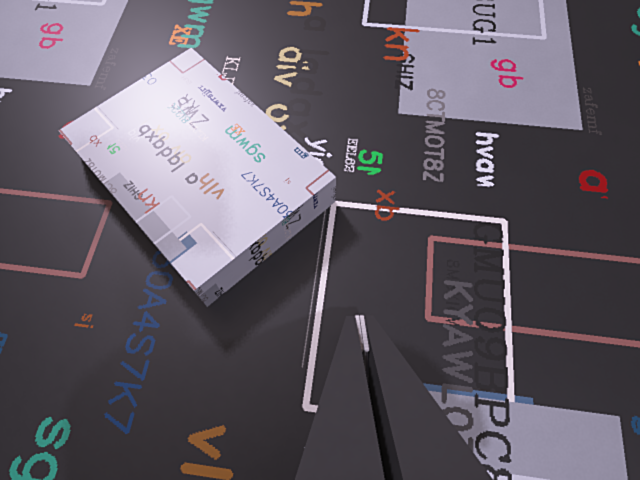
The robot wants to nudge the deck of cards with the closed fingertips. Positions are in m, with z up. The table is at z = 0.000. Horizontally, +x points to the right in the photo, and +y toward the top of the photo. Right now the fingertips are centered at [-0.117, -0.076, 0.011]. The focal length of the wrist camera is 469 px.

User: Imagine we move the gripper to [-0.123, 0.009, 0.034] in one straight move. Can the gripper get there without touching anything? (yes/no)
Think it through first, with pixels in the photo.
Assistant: Path of the gripper's tip: [359, 329] to [338, 91]
Height above the table: 0.011 m to 0.034 m
Nothing is in the way.
Answer: yes

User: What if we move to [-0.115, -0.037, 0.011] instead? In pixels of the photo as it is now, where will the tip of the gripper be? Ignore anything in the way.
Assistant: [362, 229]
